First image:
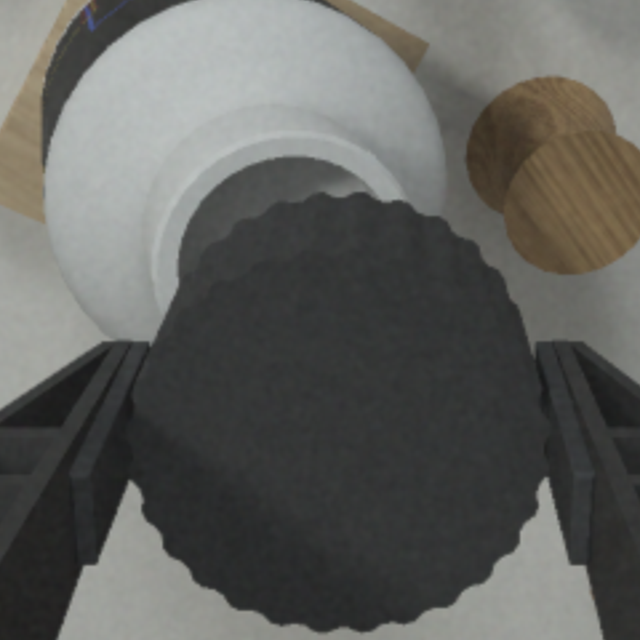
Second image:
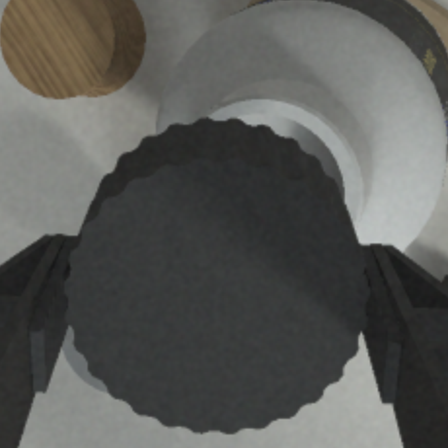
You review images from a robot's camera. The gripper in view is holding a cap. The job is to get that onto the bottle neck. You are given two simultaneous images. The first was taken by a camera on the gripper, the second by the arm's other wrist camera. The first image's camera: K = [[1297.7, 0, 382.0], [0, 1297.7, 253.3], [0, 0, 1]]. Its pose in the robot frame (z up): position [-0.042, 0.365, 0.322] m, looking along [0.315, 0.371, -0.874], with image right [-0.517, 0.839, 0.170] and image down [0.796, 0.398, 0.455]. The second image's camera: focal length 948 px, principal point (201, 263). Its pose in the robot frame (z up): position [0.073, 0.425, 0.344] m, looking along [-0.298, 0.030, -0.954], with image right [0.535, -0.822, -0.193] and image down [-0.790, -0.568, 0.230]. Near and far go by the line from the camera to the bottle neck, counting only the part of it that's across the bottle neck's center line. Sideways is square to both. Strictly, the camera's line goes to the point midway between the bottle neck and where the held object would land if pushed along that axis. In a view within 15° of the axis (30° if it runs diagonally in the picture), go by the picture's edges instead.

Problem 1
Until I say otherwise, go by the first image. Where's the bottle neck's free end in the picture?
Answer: (289, 264)
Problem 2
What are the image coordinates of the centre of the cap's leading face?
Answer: (344, 369)
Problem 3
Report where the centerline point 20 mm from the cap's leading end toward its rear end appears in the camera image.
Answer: (339, 436)
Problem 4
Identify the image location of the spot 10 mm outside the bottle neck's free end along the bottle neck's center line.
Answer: (302, 286)
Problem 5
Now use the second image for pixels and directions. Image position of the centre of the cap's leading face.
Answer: (217, 247)
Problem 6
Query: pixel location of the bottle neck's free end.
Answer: (263, 193)
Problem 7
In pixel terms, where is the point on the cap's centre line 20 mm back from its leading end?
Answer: (216, 295)
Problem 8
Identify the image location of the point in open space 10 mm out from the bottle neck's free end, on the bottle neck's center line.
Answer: (253, 207)
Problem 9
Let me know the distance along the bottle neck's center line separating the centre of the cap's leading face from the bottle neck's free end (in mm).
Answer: 38.3 mm
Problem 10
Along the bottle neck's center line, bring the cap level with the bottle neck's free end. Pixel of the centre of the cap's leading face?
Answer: (263, 188)
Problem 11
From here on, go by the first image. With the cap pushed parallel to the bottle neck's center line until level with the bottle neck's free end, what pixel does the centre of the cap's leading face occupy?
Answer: (290, 271)
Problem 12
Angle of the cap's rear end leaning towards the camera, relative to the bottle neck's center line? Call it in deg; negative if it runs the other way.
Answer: 8
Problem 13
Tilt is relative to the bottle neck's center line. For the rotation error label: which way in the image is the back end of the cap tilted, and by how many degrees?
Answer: Left, 12°
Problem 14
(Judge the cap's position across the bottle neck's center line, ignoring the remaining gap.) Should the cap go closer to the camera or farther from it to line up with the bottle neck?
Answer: Closer
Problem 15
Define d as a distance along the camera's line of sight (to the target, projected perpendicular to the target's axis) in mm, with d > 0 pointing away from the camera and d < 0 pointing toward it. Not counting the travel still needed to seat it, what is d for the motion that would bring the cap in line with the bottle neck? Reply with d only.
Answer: -1.1
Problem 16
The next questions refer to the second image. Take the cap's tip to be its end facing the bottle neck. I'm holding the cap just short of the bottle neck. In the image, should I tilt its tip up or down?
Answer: Down
